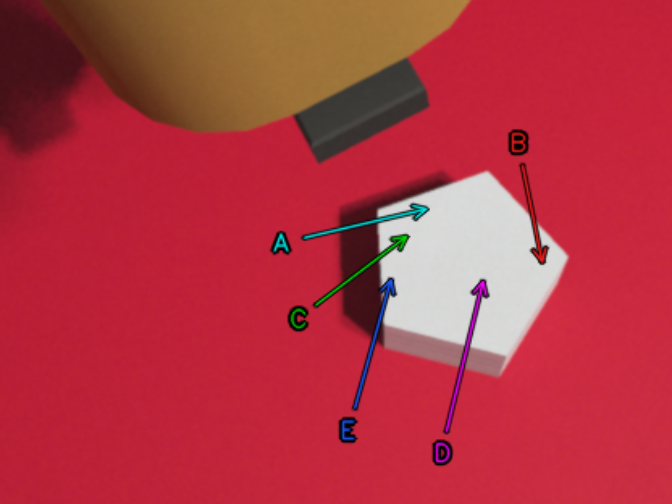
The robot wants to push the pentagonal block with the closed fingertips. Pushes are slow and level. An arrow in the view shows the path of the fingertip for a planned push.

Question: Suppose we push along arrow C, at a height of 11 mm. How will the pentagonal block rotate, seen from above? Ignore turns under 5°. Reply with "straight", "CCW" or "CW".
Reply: CW
